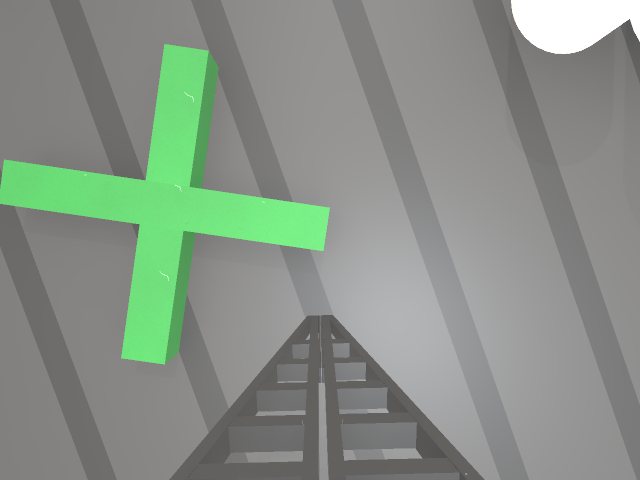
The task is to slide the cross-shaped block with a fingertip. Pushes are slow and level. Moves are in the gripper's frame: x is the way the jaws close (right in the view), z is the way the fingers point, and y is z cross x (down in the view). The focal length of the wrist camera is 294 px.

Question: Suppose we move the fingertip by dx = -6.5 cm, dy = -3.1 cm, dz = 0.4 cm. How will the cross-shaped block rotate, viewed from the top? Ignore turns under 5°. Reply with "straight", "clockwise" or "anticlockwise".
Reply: clockwise
